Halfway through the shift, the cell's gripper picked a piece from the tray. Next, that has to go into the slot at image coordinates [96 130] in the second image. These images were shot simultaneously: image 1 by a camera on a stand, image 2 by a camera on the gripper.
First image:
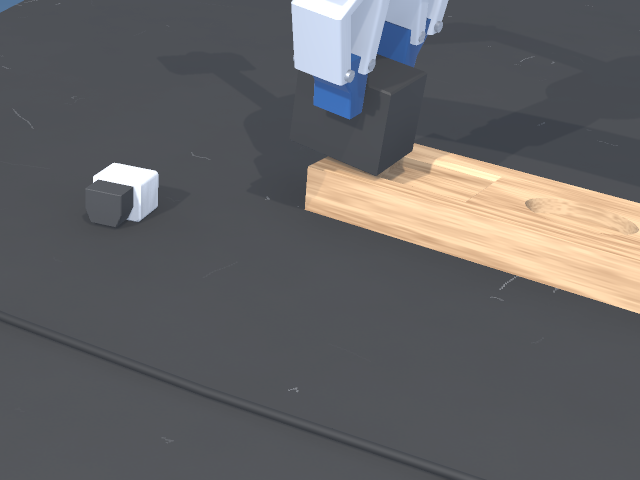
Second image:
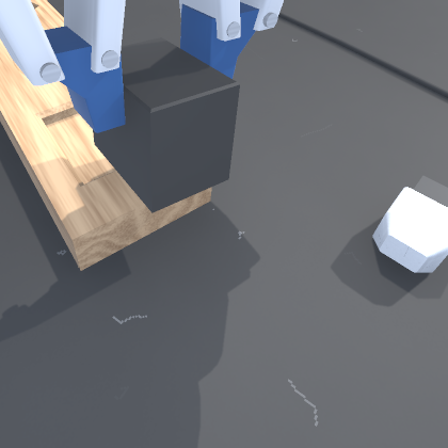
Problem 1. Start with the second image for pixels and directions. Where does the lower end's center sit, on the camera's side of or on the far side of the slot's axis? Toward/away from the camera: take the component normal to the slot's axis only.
Camera's side
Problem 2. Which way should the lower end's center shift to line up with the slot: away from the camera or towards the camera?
Away
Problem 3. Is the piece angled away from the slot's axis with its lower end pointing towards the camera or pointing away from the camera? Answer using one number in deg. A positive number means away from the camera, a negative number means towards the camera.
-8
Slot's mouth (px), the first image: (431, 174)
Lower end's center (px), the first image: (351, 146)
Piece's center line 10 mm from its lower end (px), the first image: (354, 124)
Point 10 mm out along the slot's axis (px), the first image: (433, 150)
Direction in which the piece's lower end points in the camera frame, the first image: [-0.13, 0.84, 0.53]
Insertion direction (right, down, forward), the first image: [-0.07, 0.91, 0.41]
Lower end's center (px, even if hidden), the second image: (157, 162)
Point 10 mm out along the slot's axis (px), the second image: (93, 111)
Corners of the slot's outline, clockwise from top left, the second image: (40, 115), (106, 90), (157, 147), (83, 180)
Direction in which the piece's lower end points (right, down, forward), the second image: [0.00, 0.82, 0.57]
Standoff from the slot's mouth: 5.8 mm
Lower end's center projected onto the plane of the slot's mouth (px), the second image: (158, 173)
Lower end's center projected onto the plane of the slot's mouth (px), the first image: (349, 159)
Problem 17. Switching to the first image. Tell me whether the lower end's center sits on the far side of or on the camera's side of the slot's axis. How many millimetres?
Far side, 7.0 mm
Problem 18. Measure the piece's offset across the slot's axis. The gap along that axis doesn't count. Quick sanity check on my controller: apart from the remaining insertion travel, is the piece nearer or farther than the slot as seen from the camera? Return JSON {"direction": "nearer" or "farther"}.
{"direction": "farther"}
